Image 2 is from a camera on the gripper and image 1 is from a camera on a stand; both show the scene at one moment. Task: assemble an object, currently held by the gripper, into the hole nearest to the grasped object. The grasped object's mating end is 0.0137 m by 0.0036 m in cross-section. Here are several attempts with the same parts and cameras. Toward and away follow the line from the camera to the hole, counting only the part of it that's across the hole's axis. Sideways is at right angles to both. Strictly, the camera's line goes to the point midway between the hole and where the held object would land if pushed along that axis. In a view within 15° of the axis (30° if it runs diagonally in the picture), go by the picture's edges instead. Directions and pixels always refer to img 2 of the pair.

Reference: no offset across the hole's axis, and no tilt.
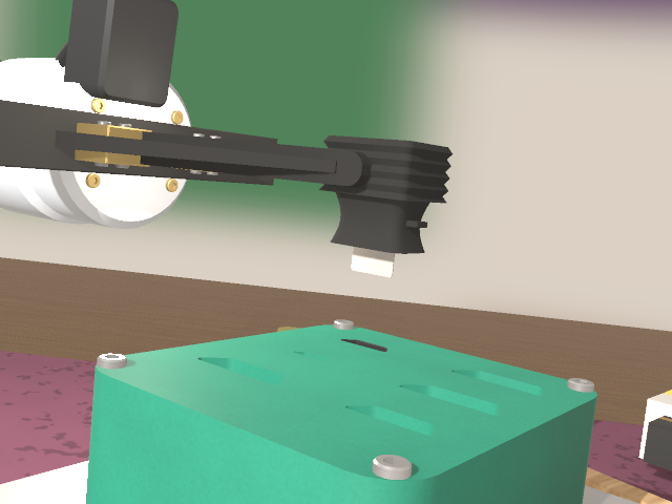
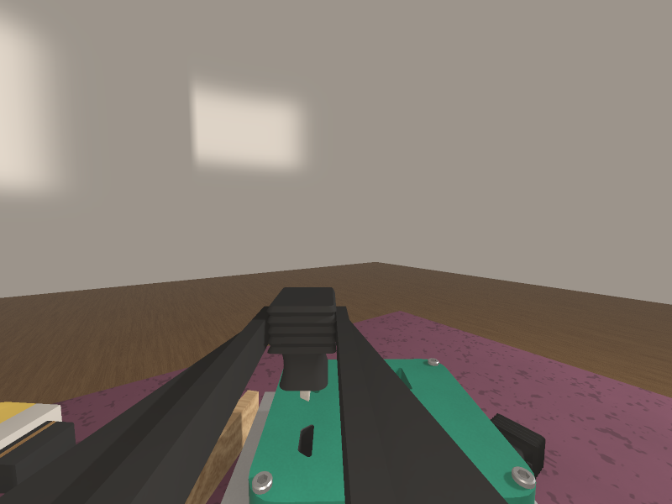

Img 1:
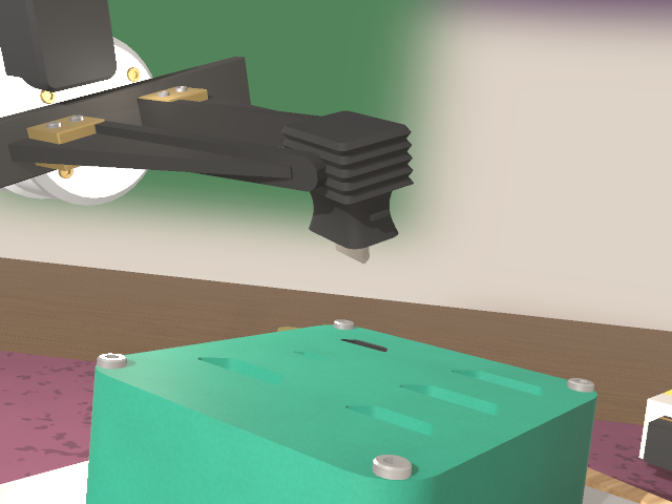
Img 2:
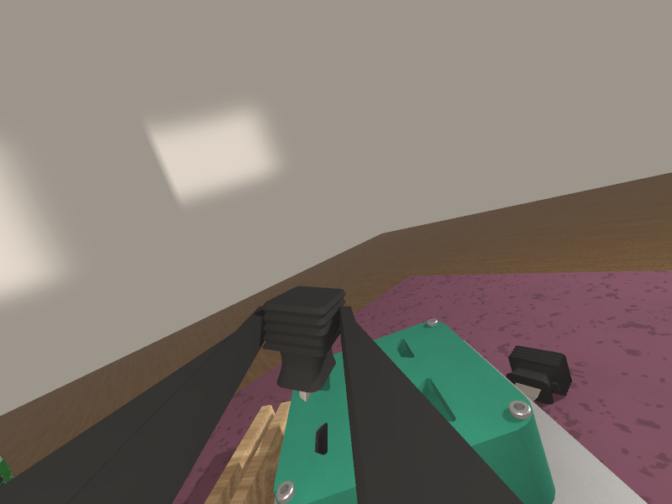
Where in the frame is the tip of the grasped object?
(308, 389)
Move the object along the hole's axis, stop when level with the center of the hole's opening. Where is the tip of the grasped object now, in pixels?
(331, 444)
